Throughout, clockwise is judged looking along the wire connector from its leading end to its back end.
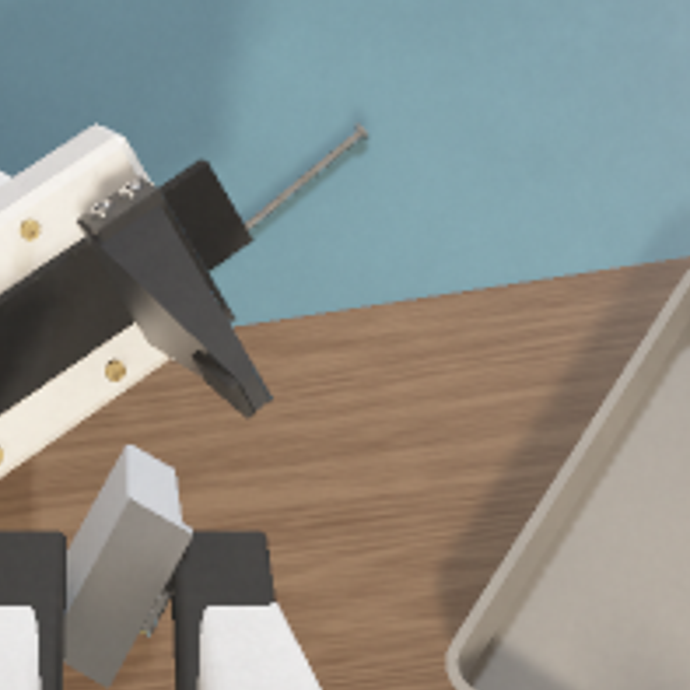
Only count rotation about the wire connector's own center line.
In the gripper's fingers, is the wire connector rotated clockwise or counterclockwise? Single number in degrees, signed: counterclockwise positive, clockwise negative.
29.6
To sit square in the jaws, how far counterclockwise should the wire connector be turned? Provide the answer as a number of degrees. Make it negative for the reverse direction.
-29.6
